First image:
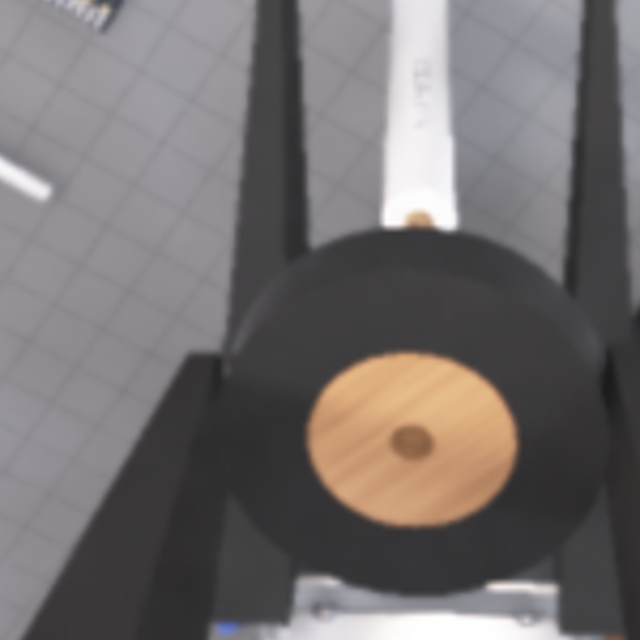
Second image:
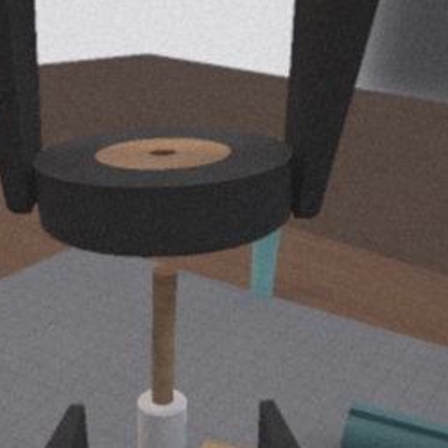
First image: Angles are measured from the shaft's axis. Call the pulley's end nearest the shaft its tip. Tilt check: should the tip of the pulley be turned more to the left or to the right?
left

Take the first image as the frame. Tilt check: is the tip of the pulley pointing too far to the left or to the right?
right

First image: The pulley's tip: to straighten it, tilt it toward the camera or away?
Toward, by 2.1°.

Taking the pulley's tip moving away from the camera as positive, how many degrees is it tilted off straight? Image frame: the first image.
2.1°

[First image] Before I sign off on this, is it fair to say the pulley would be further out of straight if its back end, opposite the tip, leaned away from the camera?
No
